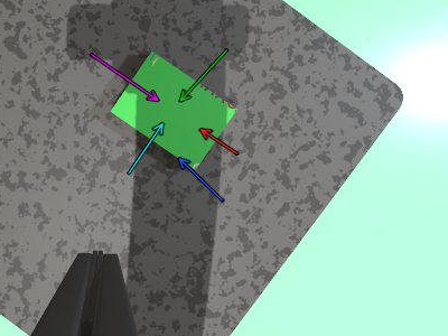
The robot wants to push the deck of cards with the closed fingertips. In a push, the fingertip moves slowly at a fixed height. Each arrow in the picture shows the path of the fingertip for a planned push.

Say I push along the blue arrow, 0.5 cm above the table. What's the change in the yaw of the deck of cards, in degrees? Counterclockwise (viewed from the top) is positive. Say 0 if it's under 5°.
-10
